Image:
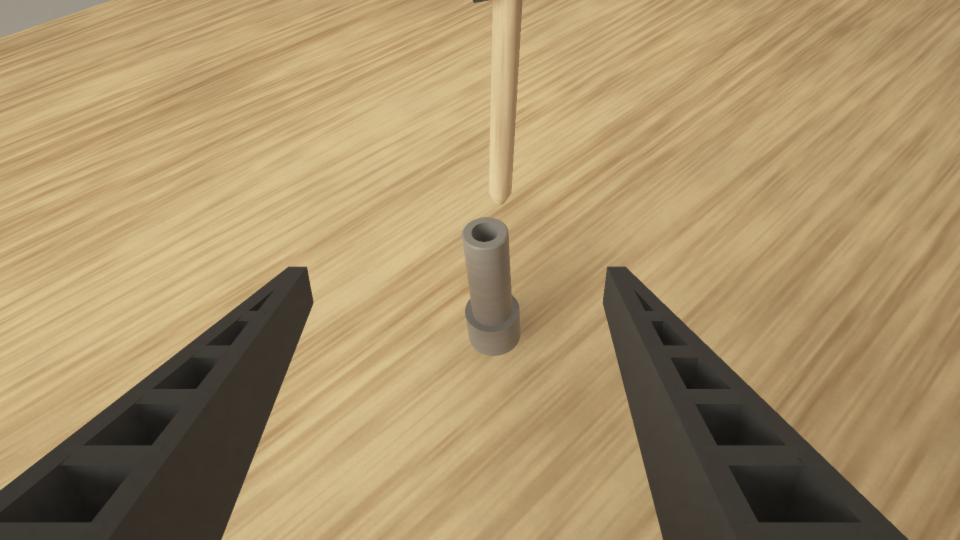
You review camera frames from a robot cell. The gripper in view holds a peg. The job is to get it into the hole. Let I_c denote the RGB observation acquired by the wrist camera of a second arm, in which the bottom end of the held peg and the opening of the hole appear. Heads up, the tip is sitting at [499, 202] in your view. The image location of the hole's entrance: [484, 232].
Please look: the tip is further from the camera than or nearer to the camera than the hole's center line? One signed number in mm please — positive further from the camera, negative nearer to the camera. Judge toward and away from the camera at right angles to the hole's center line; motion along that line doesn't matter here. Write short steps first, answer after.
Tip at [499, 202], hole at [484, 232]
Gap along the axis ≈ 8.4 mm
Pushed straight in, it lands at [501, 228]
Its miss has a component of 1.9 px further from the camera
Scale that way ≈ 2.94 px/mm
Offset = 1.9 / 2.94 = 0.6 mm
Final answer: 0.6
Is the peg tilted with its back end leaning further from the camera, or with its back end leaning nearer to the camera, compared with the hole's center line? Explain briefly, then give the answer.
Tip at [499, 202]
30 mm back along its center line: [504, 77]
If it were straight, that would be at [492, 81]
The difference has a component of 3.4 px further from the camera
At about 2.78 px/mm, that's 3.4 / 2.78 = 1.2 mm
Its back end leans asin(1.2 / 30) = 2° that way, so its tip points nearer to the camera
Final answer: Further
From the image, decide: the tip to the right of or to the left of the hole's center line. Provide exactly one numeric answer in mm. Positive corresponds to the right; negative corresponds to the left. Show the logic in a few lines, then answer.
Tip at [499, 202], hole at [484, 232]
Gap along the axis ≈ 8.4 mm
Pushed straight in, it lands at [501, 228]
Its miss has a component of 16.6 px to the right
Scale that way ≈ 4.21 px/mm
Offset = 16.6 / 4.21 = 3.9 mm
Final answer: 3.9
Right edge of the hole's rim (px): [498, 231]
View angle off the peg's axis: 51°
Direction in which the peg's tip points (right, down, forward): [-0.02, 0.69, 0.72]
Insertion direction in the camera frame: [0.06, 0.66, 0.75]
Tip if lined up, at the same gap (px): [482, 205]
